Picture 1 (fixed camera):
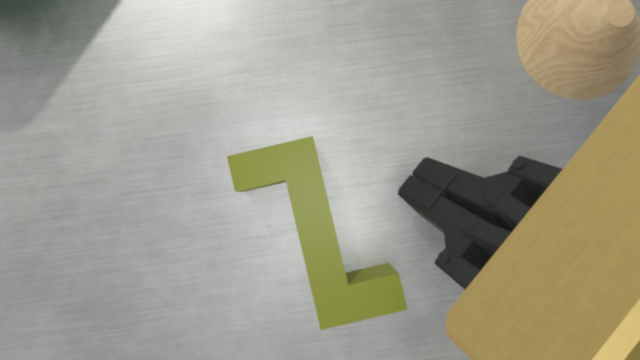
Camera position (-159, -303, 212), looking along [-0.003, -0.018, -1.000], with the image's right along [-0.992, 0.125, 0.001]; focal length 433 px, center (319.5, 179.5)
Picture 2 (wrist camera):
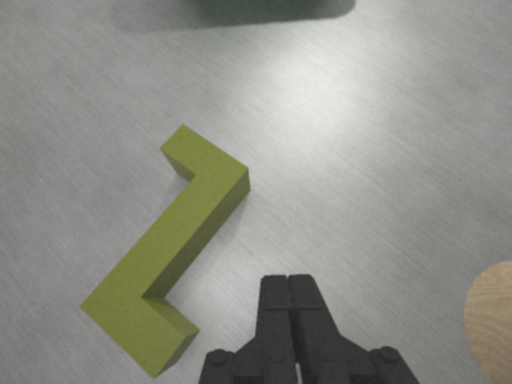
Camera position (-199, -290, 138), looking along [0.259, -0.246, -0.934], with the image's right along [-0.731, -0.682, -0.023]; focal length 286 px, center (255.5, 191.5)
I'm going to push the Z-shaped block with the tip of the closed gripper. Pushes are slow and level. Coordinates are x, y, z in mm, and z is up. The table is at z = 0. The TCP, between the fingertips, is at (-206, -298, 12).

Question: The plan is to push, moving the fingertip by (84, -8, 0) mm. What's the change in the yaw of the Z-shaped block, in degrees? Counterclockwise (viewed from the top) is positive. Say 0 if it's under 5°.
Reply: 30
